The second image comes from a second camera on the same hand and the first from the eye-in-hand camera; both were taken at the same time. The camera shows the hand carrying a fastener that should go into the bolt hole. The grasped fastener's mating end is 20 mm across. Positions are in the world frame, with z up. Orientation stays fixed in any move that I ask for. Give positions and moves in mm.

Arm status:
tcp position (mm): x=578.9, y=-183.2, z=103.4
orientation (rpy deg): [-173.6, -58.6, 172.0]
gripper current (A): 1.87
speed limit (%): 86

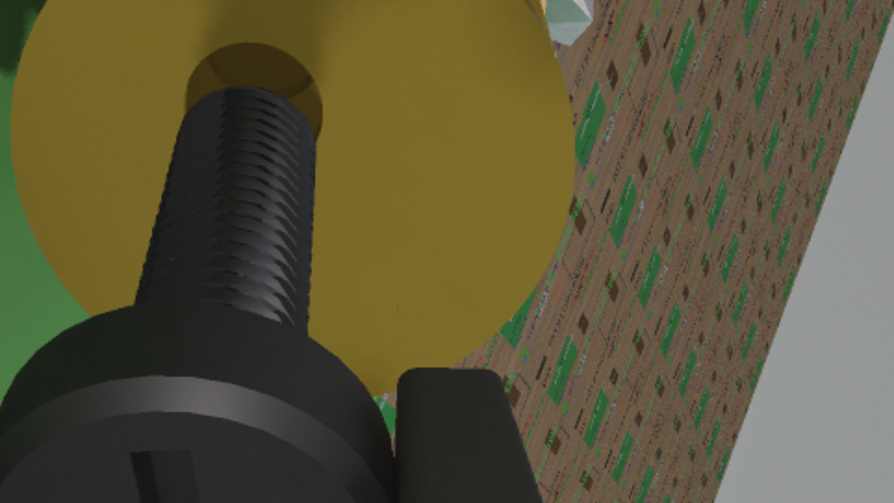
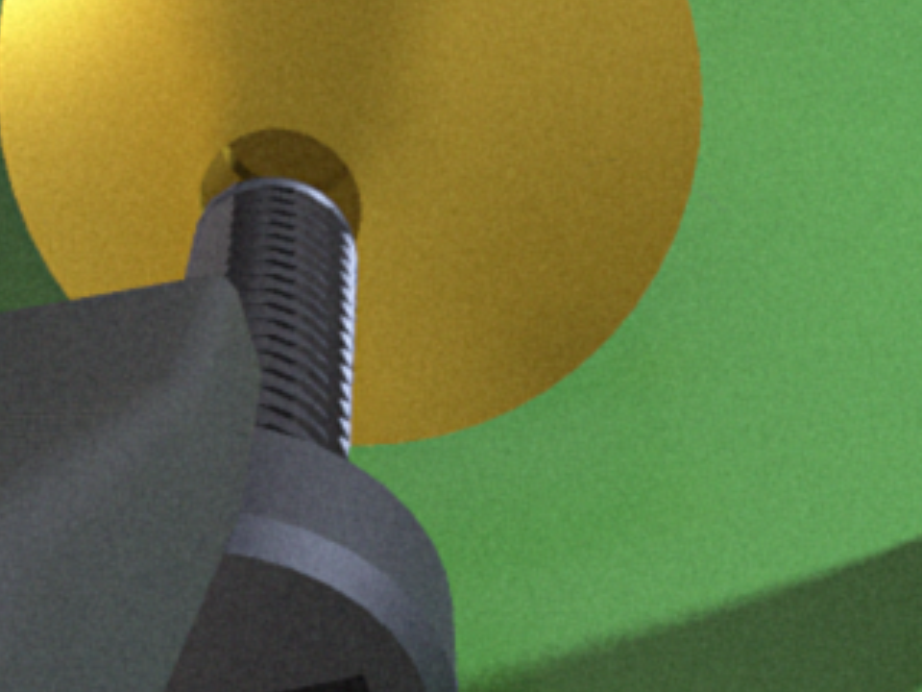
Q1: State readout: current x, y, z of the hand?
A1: x=578.9, y=-183.2, z=103.4
